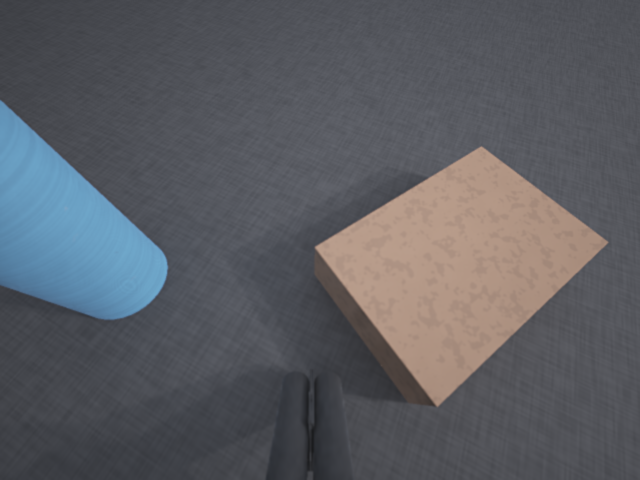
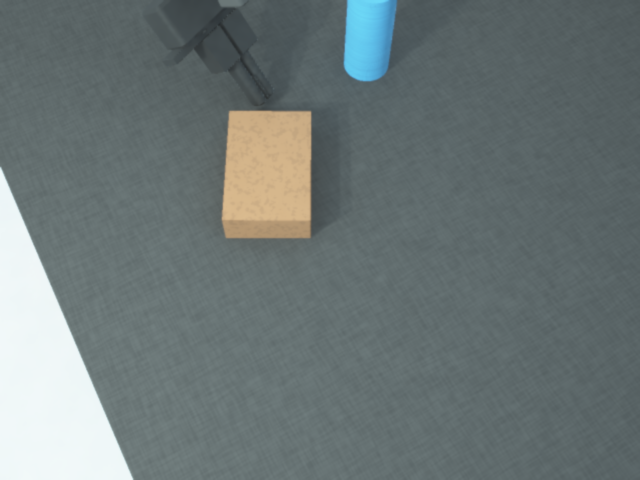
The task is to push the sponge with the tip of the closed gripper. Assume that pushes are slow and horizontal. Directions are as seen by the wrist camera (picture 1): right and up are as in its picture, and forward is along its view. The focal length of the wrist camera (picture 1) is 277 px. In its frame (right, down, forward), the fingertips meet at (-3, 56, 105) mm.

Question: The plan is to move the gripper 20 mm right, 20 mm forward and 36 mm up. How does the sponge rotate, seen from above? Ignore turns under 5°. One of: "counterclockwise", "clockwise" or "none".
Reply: clockwise

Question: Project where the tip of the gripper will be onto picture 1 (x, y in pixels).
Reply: (356, 285)

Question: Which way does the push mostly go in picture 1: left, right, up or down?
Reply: up

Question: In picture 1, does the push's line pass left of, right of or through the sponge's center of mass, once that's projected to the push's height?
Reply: Left of it

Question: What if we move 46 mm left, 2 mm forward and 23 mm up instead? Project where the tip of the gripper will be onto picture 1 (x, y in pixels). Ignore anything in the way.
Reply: (192, 325)

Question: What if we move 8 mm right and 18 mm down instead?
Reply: (333, 434)

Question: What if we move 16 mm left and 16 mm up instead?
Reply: (268, 346)
